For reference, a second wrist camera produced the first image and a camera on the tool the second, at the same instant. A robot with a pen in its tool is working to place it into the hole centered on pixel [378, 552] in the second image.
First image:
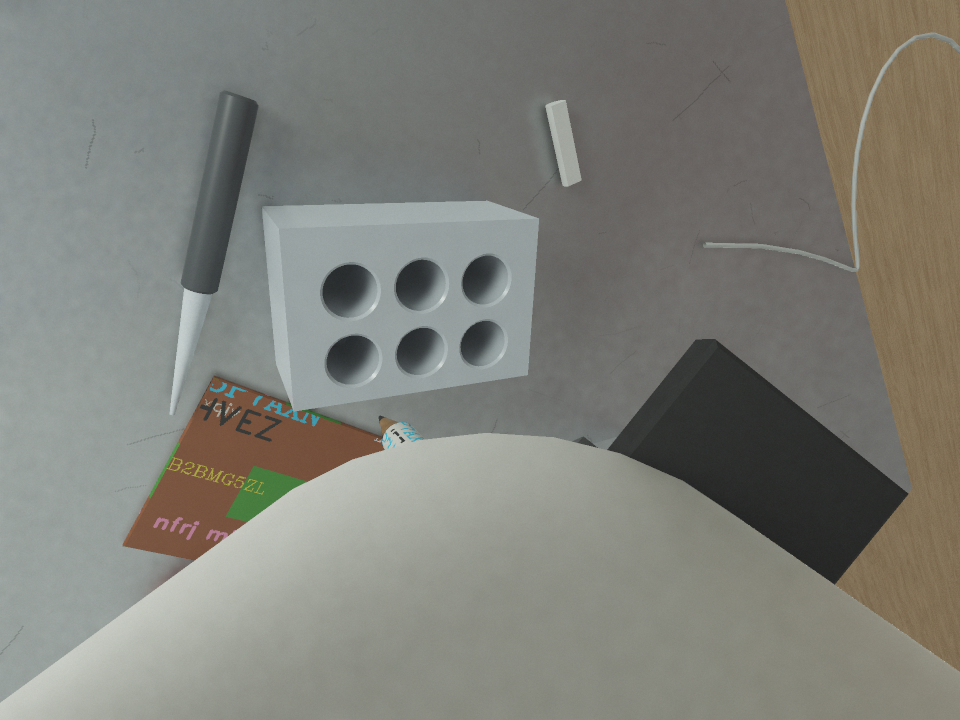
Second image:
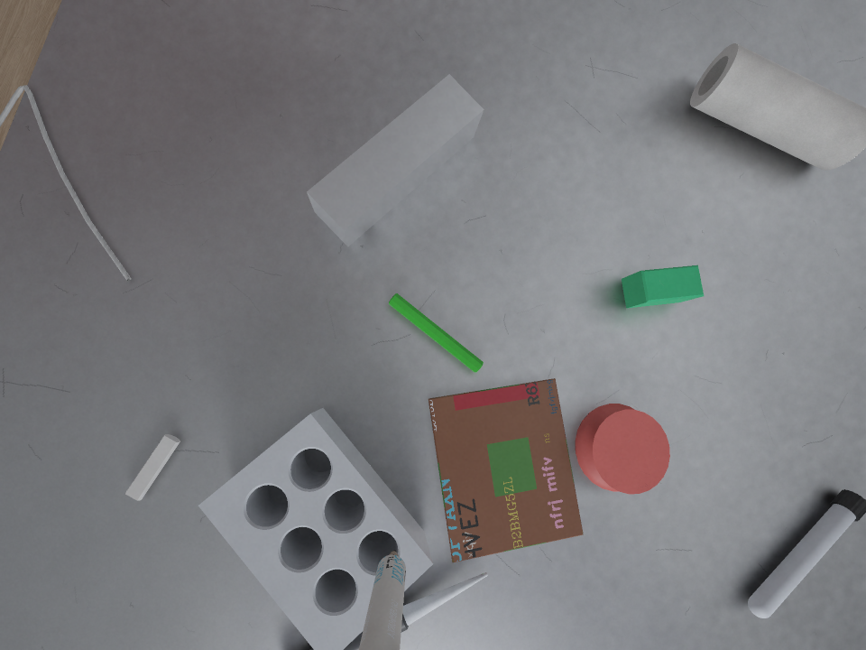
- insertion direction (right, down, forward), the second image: [-0.12, 0.13, 0.99]
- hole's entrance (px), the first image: (353, 361)
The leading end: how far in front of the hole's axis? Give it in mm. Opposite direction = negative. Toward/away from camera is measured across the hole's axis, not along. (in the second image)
8.2
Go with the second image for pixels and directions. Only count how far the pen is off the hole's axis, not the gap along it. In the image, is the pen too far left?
No
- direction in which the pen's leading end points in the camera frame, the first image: [-0.47, -0.28, 0.84]
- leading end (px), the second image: (394, 550)
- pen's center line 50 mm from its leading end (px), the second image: (383, 622)
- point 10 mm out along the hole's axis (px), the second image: (378, 561)
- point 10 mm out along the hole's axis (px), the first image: (361, 372)
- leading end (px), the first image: (380, 417)
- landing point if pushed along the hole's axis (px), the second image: (393, 531)
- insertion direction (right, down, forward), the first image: [-0.42, -0.35, 0.84]
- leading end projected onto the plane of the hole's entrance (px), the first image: (362, 388)
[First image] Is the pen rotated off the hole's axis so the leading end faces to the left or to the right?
left
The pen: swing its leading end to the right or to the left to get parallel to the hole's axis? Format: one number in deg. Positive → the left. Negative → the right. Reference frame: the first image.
-3
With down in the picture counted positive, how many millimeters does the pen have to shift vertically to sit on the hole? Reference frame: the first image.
-10.4 mm
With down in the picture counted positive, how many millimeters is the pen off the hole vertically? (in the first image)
10.4 mm
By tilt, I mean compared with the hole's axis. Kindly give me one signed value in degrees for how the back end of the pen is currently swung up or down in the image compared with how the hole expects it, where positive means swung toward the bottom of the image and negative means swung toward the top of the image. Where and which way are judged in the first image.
-4°
